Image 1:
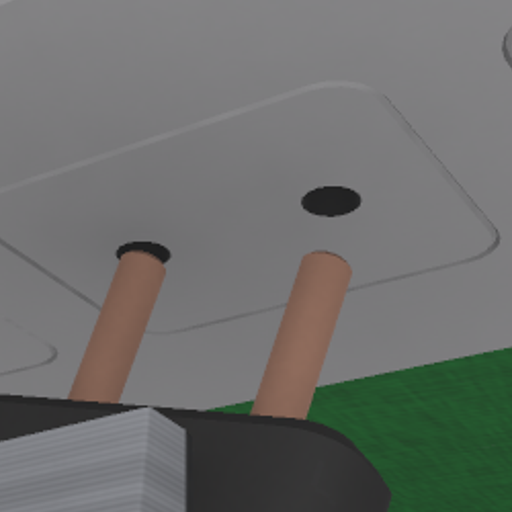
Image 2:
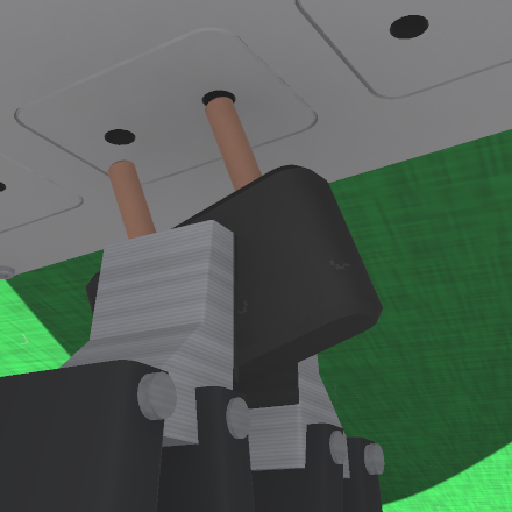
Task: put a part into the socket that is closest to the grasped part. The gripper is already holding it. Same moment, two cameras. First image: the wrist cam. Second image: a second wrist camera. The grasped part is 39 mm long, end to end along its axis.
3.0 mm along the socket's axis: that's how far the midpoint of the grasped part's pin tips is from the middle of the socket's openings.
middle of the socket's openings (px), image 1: [233, 229]
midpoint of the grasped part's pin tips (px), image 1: [232, 260]
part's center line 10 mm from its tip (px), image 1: [197, 361]
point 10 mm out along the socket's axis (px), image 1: [231, 332]
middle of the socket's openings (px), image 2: [167, 119]
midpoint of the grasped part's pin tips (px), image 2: [167, 135]
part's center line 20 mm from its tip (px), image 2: [207, 248]
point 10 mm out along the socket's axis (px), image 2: [167, 176]
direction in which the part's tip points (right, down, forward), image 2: [-0.30, -0.87, 0.40]
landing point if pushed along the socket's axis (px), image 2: [167, 118]
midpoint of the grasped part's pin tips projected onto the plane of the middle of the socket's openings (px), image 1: [233, 230]

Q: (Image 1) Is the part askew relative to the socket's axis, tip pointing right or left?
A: right

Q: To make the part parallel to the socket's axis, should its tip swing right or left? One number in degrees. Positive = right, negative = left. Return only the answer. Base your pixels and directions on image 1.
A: -17
